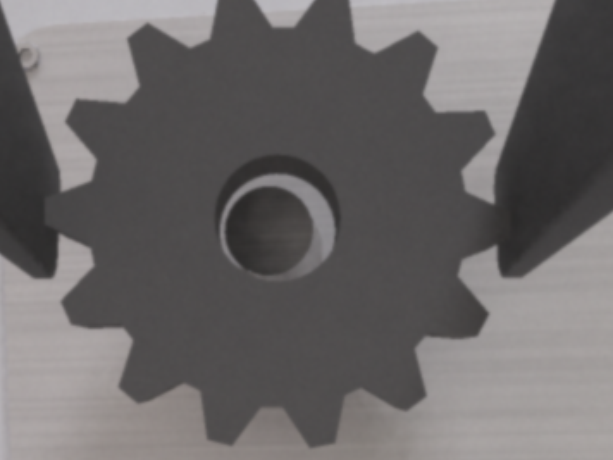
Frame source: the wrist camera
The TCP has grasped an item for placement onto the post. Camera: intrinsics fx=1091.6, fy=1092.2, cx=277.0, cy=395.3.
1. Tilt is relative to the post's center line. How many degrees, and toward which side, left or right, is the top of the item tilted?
6 degrees, right
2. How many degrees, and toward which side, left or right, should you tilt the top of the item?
6 degrees, left
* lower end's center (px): (277, 231)
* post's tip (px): (268, 230)
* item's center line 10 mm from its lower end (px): (277, 221)
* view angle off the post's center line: 9°
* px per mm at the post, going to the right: 7.6
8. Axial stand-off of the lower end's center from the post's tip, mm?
Can't tell exactly when looking along the axis: roughly 0 to 10 mm. A look from the side would help.
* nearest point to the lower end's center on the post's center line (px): (266, 228)
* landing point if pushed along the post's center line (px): (279, 234)
